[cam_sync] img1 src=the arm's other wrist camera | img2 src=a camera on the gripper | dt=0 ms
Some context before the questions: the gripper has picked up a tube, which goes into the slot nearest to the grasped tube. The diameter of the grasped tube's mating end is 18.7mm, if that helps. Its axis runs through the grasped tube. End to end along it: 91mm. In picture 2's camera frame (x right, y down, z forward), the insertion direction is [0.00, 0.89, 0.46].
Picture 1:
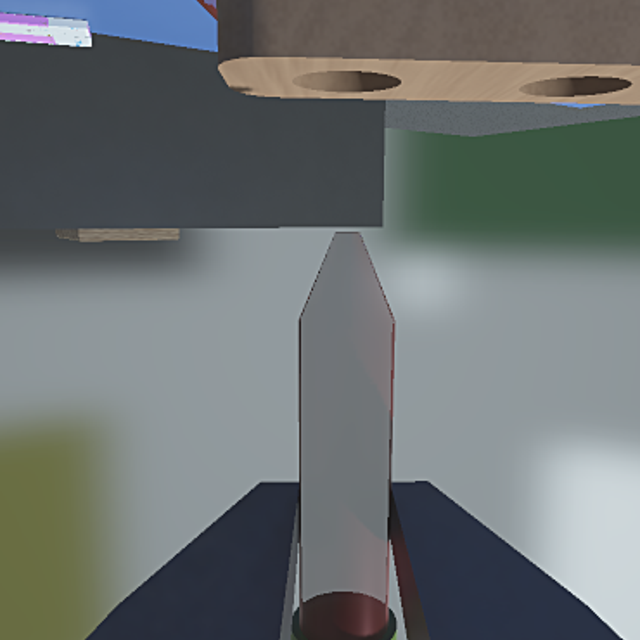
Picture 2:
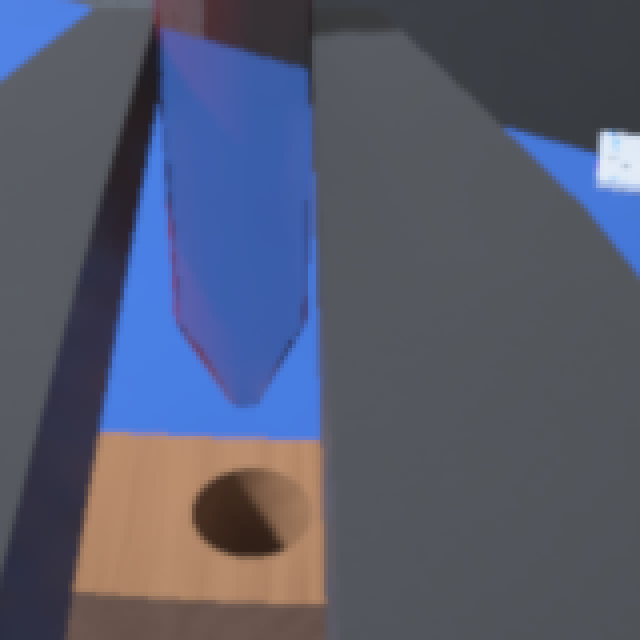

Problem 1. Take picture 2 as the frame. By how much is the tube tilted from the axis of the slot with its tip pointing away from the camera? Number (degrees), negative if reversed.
0
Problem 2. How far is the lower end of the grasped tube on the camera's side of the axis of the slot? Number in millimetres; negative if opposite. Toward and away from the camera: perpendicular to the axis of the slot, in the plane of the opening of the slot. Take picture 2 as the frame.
0
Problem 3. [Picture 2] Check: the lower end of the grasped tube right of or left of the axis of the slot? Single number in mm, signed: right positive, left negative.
0
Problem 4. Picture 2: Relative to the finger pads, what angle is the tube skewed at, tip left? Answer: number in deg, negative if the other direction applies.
0
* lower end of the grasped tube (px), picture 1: (347, 232)
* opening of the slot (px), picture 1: (346, 82)
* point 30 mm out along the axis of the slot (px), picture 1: (345, 248)
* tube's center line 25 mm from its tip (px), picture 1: (346, 361)
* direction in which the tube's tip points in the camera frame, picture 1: [0.01, -0.98, -0.18]
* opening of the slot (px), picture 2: (251, 511)
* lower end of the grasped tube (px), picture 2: (244, 396)
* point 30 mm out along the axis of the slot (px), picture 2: (247, 382)
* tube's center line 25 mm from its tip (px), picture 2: (240, 264)
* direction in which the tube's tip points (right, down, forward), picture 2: [0.00, 0.89, 0.46]
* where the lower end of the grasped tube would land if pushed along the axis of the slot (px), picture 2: (248, 511)
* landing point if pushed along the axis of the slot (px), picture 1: (349, 82)
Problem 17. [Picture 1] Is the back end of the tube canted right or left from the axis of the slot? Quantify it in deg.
0 degrees
